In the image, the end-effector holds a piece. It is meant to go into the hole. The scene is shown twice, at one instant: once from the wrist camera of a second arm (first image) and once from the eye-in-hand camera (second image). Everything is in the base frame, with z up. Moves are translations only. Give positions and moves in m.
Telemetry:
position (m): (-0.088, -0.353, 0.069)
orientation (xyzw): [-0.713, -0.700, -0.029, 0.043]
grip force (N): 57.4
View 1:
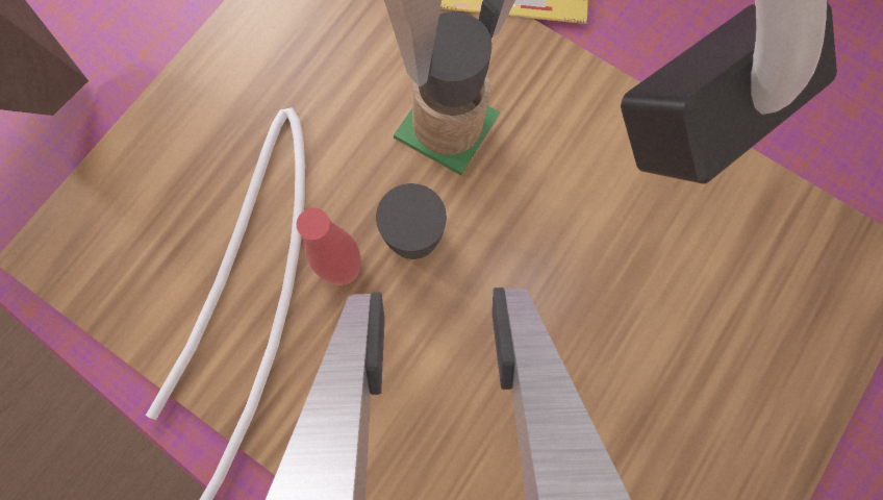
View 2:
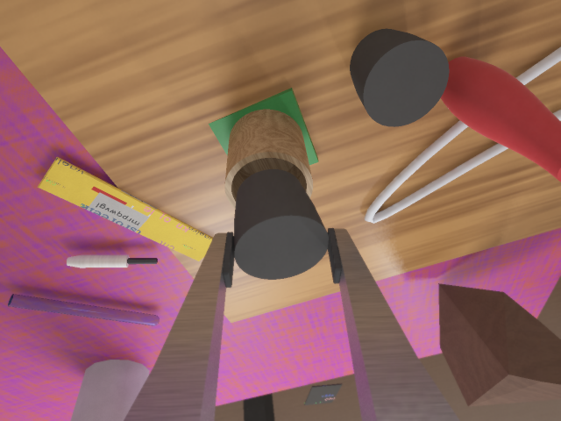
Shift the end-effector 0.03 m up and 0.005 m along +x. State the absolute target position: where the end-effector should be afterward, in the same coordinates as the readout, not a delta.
(-0.083, -0.353, 0.099)
